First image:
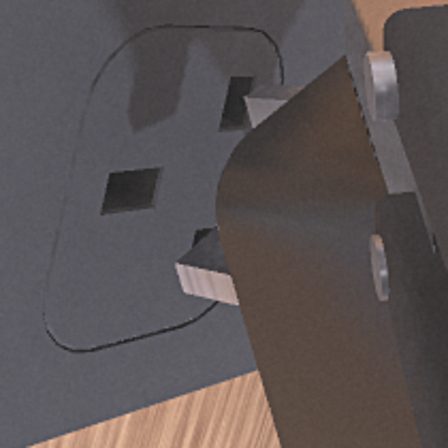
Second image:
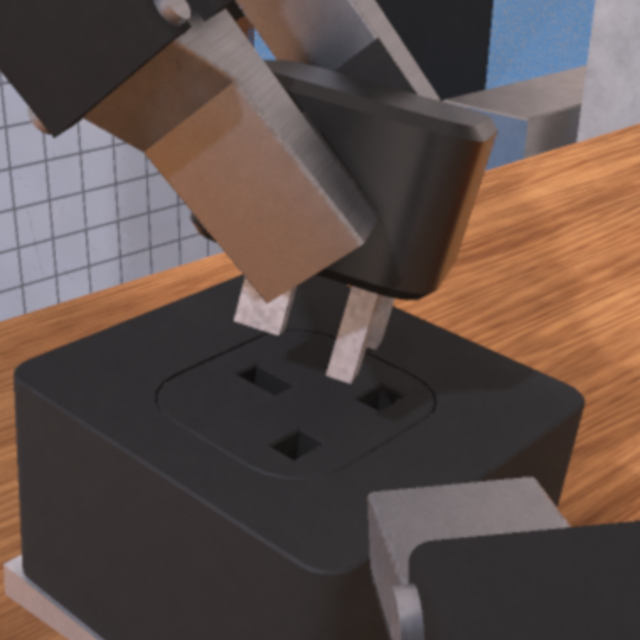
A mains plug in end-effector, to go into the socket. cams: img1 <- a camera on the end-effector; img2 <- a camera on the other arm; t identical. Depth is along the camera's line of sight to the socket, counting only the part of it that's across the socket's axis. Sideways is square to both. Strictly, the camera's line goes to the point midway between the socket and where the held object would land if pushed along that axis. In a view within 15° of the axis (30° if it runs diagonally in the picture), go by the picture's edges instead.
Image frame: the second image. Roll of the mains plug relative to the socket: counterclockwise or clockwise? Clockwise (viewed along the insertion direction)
counterclockwise

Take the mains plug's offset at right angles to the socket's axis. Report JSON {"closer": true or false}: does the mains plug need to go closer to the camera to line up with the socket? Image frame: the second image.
{"closer": false}

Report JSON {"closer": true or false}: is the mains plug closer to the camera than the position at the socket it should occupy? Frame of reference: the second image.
{"closer": true}

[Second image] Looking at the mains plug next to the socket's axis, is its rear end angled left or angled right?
right

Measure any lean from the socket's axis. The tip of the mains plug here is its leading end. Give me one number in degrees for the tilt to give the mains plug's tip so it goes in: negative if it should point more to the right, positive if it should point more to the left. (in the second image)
-9°

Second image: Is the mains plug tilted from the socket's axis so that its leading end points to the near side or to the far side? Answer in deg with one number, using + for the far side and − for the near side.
-12

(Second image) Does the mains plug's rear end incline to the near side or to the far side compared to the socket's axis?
far side
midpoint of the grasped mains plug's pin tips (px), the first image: x=234, y=225
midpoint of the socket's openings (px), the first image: x=173, y=184
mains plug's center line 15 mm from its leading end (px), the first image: x=331, y=242
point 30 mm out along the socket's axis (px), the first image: x=354, y=281
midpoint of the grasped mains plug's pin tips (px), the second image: x=300, y=342
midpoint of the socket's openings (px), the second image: x=297, y=396
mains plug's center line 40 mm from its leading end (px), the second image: x=367, y=103
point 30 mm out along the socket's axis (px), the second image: x=314, y=235
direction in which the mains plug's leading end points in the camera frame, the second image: [-0.24, 0.91, 0.34]
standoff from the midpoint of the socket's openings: 11.1 mm
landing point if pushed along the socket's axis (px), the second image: x=294, y=399
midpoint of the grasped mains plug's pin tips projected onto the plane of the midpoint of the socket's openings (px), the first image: x=173, y=192

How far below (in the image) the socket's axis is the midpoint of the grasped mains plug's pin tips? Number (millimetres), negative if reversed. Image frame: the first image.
0.9

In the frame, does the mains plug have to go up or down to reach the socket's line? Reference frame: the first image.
It has to go up in the frame.
